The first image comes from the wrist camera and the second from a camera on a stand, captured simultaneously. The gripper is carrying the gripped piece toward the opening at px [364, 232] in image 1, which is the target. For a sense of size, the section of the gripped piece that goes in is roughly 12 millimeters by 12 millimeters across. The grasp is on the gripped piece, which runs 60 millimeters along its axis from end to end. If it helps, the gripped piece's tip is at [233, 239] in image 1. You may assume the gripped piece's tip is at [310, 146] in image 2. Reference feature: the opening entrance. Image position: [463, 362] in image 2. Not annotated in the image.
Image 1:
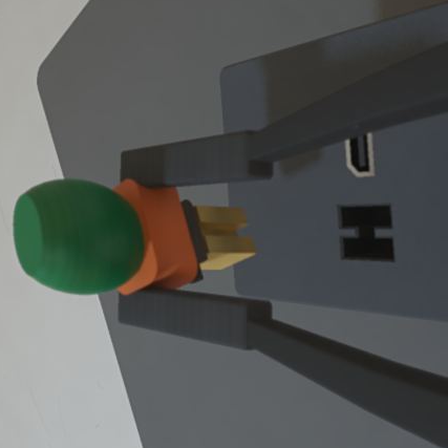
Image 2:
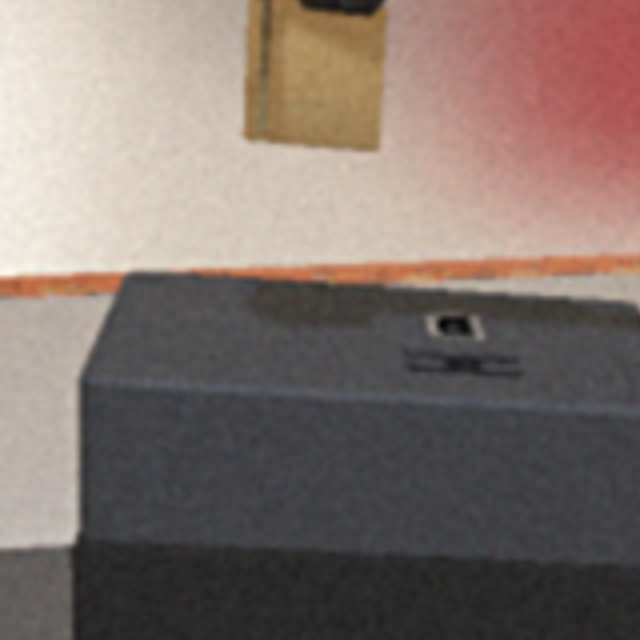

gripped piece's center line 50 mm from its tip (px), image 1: [65, 235]
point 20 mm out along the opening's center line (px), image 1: [308, 240]
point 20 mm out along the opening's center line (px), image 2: [473, 191]
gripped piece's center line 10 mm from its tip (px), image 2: [314, 56]
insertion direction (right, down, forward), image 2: [-0.09, 0.93, 0.36]
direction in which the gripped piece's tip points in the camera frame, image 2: [-0.09, 0.96, 0.26]
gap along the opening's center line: 23.7 mm
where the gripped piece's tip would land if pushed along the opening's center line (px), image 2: [304, 352]
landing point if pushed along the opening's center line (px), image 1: [298, 230]
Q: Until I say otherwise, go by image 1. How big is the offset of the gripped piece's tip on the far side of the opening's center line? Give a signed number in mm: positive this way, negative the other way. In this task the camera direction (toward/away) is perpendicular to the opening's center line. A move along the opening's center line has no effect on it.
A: +18.7
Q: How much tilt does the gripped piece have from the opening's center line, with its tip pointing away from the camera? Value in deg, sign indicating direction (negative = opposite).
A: +2
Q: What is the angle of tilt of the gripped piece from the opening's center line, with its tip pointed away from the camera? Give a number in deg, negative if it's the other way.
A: +2
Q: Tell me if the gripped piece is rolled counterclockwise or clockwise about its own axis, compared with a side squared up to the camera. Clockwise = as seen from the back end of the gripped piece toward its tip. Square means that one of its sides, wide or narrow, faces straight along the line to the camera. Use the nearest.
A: counterclockwise
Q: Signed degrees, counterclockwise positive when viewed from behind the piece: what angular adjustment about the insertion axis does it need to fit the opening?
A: -22
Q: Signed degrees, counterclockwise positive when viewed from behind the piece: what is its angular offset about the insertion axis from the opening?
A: +22
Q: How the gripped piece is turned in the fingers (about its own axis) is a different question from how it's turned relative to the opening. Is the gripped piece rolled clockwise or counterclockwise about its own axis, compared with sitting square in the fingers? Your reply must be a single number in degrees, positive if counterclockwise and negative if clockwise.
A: +22
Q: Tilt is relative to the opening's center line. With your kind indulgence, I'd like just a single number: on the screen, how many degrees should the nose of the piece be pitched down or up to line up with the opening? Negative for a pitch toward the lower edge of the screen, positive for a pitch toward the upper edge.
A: +6°
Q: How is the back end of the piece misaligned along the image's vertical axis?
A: Tilted up
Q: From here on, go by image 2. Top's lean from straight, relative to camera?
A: 6° away from the camera.
